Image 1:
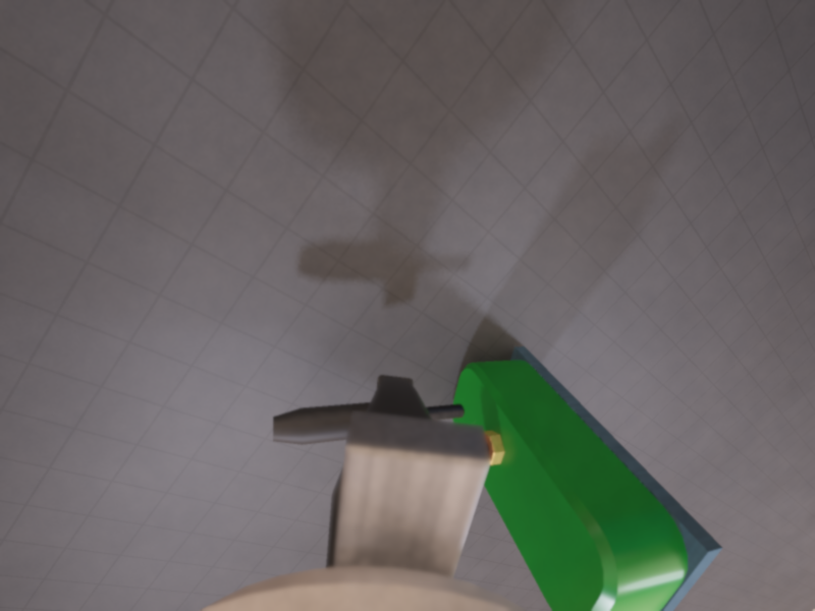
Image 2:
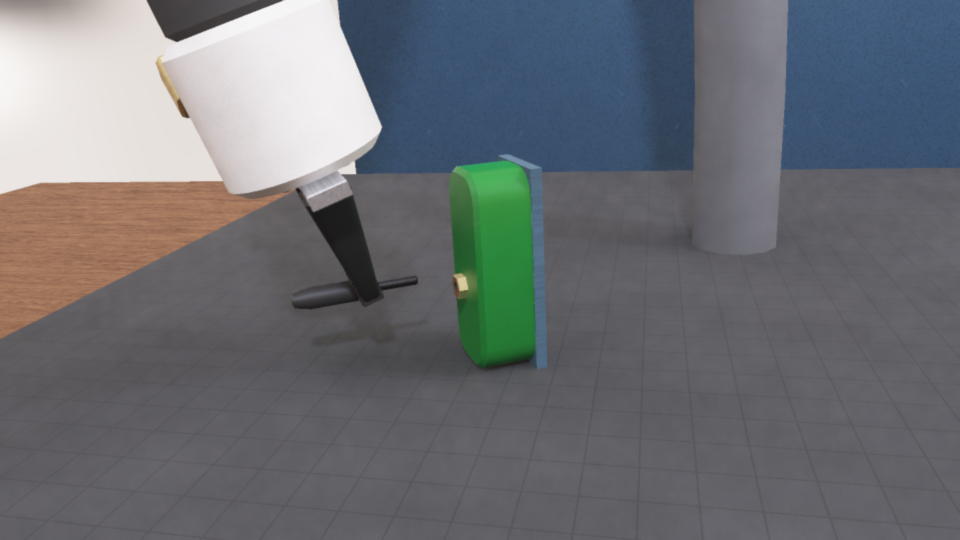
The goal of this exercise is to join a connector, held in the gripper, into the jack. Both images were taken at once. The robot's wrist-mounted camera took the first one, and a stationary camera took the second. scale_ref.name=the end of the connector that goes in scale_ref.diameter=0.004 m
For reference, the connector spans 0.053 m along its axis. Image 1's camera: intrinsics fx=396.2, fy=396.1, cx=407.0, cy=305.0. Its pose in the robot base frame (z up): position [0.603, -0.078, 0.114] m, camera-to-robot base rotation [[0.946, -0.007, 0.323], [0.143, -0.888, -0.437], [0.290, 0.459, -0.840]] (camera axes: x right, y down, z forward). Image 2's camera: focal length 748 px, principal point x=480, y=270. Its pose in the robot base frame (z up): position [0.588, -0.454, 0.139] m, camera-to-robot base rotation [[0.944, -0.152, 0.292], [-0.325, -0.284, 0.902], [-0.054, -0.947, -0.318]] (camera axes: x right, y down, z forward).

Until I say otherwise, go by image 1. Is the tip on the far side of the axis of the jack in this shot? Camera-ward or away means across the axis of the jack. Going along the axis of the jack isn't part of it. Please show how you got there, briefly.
Image 1: tip at x=462, y=410, jack at x=485, y=448
Image 2: tip at x=417, y=279, jack at x=455, y=287
Let g be the gap along the axis, d the offset away from image 1's camera, and s the offset downward in image 1
s ≈ -11.8 mm
In image 1 it looks 4.6 mm out along the axis: 0.88 g + 0.47 d + 0.02 s = 4.6
In image 2 it looks -5.8 mm across the axis (down is positive): 0.89 d - 0.45 s = -5.8
Solving: g = 12.2 mm, d = -12.5 mm
Final answer: no
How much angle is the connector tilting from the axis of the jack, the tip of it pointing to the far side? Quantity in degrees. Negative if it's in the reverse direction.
-1
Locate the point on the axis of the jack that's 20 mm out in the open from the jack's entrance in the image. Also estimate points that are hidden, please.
x=428, y=456
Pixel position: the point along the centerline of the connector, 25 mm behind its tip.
x=380, y=418
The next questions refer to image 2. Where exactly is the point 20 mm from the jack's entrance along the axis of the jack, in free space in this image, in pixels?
x=408, y=294
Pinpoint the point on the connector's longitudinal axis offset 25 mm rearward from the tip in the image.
x=359, y=289
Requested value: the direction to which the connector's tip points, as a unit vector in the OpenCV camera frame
[0.94, -0.16, 0.29]
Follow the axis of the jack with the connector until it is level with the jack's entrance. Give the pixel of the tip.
x=444, y=275
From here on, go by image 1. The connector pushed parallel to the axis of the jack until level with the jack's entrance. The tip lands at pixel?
x=498, y=406
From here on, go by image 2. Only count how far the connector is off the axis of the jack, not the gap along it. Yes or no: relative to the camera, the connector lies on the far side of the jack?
Yes
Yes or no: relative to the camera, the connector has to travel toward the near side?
Yes
